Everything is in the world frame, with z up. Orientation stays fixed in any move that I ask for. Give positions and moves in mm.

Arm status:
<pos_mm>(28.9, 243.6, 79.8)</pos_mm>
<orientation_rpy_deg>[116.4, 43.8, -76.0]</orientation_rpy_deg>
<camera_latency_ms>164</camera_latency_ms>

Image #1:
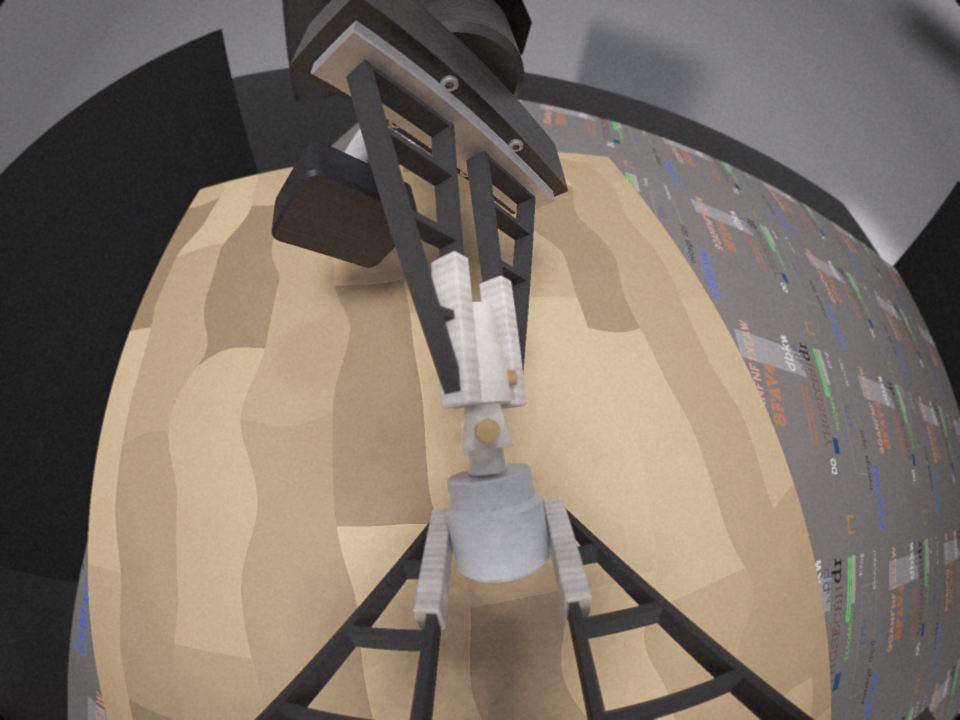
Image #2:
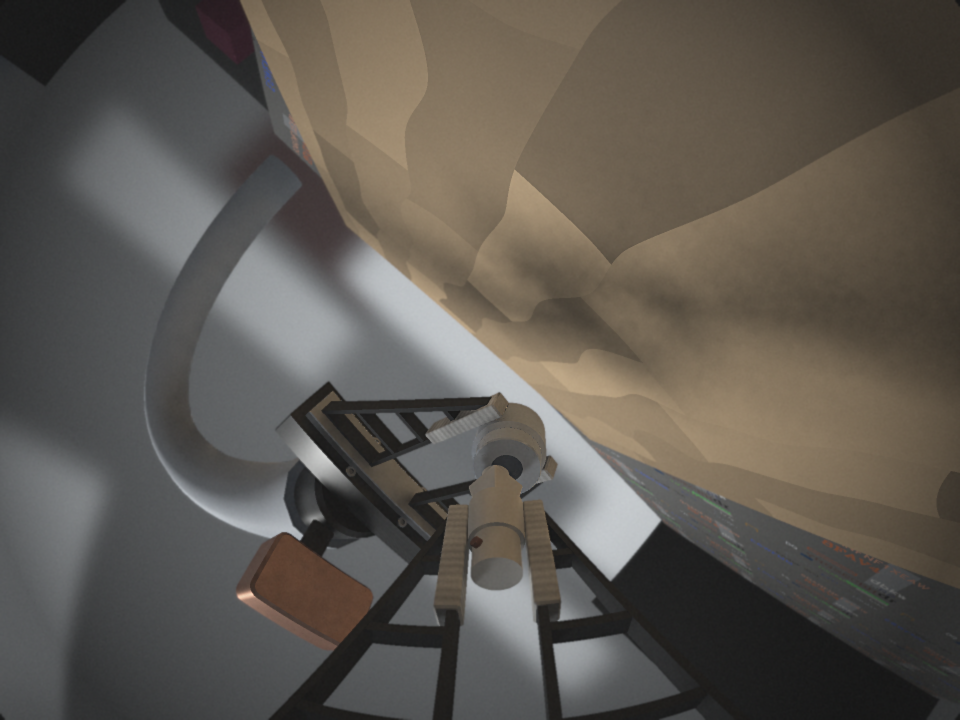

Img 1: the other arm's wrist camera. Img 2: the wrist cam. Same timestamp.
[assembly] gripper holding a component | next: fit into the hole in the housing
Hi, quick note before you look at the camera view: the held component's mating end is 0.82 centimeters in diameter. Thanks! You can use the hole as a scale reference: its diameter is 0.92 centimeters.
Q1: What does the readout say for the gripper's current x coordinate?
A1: 28.9 mm
